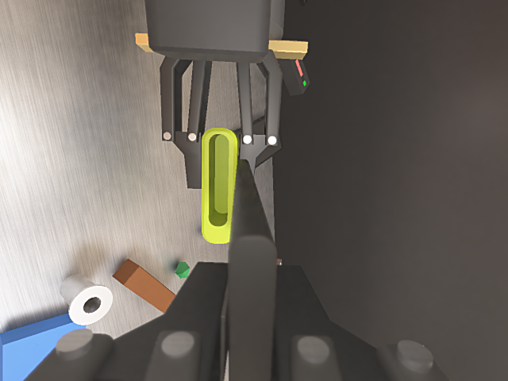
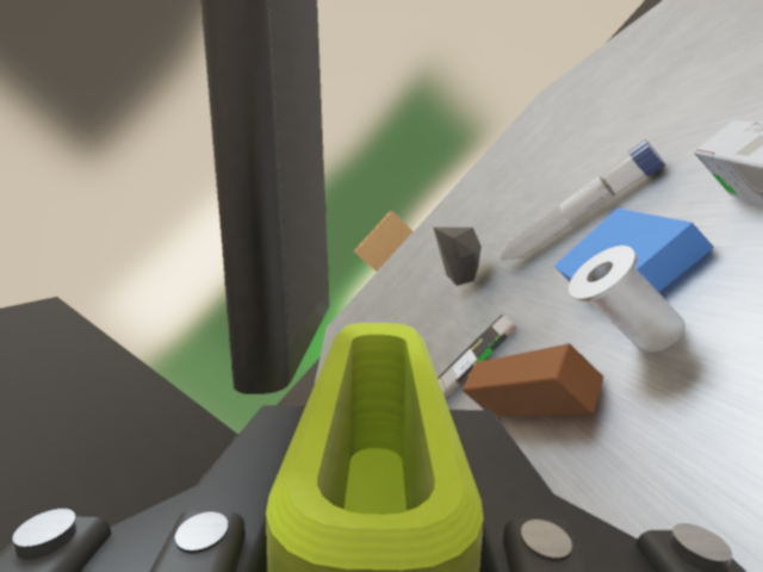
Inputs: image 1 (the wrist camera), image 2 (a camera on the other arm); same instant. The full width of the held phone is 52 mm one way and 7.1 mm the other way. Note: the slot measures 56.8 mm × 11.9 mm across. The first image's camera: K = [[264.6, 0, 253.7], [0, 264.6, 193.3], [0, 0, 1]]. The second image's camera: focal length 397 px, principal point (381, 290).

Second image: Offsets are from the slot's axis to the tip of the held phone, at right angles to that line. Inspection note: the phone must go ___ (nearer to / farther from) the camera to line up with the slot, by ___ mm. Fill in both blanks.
Nearer to, 13 mm
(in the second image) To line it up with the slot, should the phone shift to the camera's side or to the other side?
the camera's side
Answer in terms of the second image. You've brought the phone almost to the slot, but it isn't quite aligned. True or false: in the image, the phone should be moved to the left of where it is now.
False
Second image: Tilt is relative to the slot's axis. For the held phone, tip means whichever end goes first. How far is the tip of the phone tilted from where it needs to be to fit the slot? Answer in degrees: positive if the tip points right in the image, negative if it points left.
+2°
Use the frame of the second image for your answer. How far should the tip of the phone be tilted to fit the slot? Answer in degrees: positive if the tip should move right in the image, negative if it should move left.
-2°
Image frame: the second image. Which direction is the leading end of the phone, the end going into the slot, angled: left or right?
right
